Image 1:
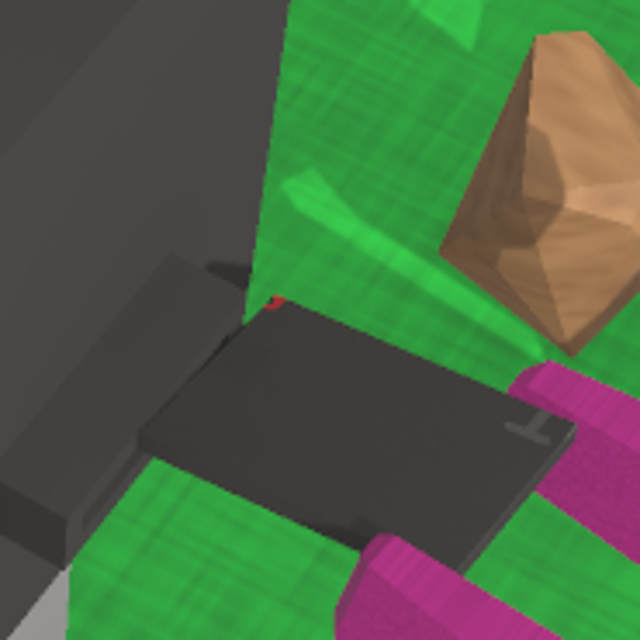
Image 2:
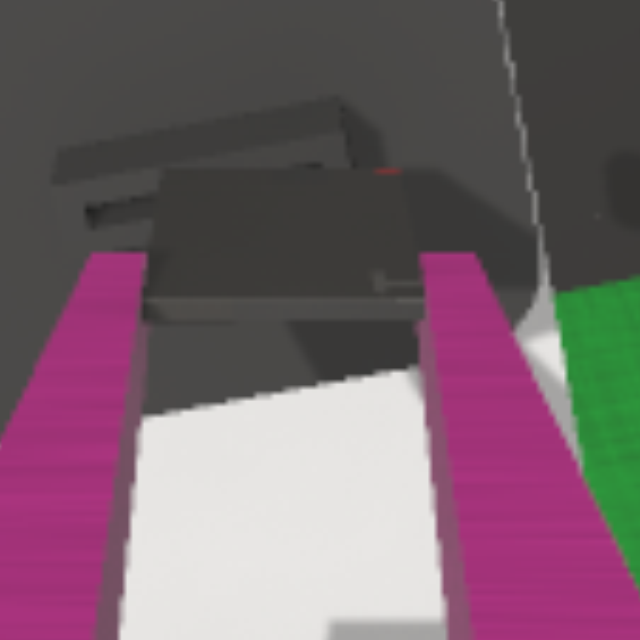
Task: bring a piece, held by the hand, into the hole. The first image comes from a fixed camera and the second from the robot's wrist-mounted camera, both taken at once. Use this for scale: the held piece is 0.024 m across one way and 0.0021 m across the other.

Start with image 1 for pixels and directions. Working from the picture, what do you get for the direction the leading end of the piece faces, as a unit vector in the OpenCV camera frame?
[-0.82, -0.43, 0.37]
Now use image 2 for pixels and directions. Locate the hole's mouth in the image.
(204, 196)
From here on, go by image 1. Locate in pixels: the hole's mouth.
(156, 430)
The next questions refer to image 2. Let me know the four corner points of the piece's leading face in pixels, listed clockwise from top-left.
(161, 167), (398, 166), (398, 186), (161, 187)
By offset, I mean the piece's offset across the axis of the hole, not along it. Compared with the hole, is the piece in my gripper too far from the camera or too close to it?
It's too close to the camera.
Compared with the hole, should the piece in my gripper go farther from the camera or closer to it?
It should go farther from the camera.
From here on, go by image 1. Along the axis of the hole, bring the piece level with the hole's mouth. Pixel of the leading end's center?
(203, 367)
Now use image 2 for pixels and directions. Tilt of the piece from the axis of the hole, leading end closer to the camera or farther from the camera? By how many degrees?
6.7° farther
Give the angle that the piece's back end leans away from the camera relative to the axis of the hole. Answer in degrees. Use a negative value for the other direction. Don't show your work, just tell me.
-6.7
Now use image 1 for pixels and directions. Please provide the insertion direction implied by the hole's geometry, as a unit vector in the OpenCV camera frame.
[-0.82, -0.50, 0.27]
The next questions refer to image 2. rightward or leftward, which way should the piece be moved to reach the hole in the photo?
leftward
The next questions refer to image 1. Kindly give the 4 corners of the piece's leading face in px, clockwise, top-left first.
(274, 293), (271, 310), (137, 449), (138, 432)
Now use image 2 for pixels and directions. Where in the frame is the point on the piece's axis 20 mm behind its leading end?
(282, 254)
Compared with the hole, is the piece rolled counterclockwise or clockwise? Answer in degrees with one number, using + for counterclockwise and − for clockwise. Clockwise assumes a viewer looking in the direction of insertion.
-11.2
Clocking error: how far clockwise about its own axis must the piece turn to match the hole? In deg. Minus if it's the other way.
-11.2
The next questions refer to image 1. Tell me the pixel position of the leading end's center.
(207, 369)
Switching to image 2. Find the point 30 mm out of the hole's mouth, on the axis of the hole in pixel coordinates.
(200, 359)
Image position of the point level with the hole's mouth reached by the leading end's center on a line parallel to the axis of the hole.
(280, 175)
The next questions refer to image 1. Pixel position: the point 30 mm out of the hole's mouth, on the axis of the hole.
(440, 587)
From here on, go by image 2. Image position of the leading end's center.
(280, 176)
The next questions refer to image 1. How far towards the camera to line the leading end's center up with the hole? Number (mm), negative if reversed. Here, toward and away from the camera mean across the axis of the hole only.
3.7
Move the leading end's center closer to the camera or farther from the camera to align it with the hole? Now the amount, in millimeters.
3.7 mm closer
